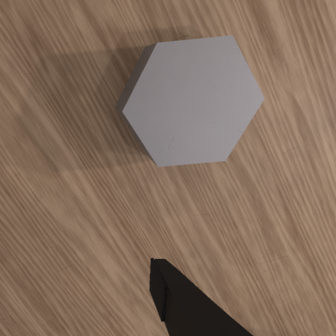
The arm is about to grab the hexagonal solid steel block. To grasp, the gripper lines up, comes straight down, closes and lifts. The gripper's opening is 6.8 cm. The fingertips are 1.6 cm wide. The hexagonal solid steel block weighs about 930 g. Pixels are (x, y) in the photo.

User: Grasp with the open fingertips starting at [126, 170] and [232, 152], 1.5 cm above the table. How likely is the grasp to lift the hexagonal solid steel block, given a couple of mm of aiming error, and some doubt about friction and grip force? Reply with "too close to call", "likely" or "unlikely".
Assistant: unlikely
